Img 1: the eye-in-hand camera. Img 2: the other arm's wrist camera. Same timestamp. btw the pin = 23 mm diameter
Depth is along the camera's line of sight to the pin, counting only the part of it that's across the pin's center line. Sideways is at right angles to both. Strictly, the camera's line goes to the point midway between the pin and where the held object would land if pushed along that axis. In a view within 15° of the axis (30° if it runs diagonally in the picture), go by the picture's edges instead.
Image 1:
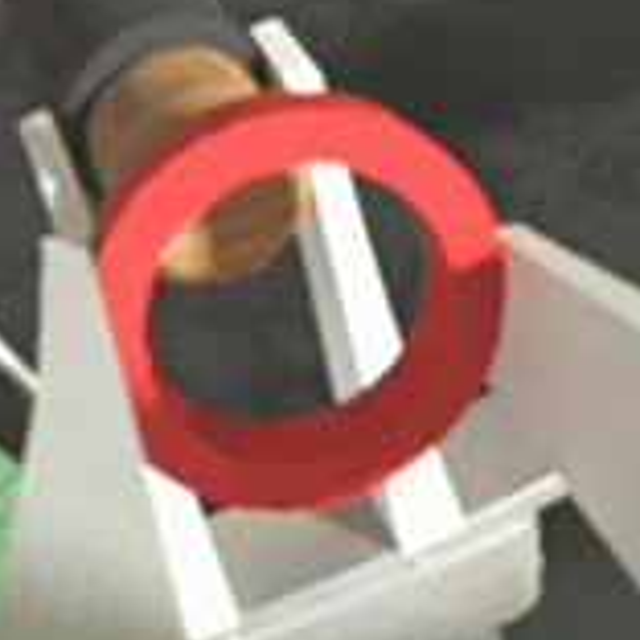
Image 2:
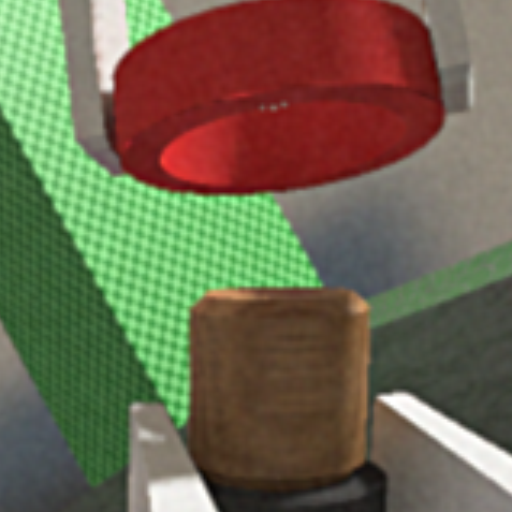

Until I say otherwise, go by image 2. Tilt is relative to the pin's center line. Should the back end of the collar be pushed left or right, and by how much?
Right, 6.9°

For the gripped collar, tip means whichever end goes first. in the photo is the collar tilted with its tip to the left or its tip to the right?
right

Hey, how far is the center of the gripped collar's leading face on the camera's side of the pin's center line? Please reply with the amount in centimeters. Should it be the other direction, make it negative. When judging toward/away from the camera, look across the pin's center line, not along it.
-0.11

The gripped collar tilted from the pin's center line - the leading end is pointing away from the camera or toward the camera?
Toward

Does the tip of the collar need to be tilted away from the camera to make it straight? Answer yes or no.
yes
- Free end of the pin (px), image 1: [223, 209]
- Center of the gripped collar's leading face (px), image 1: [280, 285]
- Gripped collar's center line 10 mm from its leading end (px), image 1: [299, 316]
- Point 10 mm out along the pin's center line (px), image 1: [250, 254]
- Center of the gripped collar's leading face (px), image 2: [284, 147]
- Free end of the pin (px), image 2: [279, 292]
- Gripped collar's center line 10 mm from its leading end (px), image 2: [273, 75]
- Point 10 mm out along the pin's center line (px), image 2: [279, 213]
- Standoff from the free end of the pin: 1.84 cm
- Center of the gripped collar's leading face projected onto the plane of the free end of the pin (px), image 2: [284, 291]
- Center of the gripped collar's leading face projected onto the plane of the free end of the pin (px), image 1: [229, 200]
